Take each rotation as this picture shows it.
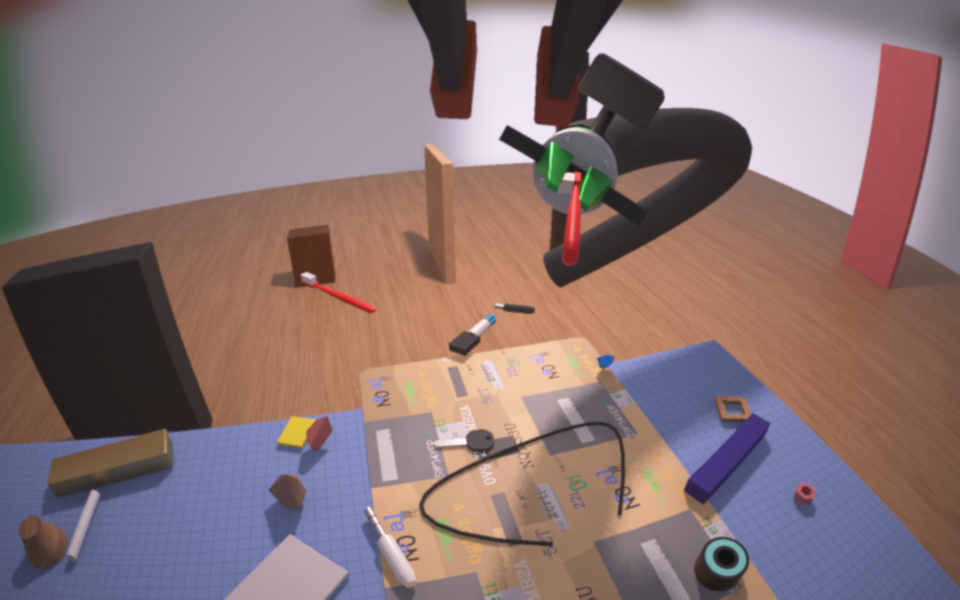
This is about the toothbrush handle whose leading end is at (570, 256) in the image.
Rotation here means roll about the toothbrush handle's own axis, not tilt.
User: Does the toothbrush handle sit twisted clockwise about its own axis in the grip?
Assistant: no

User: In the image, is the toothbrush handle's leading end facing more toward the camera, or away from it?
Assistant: toward
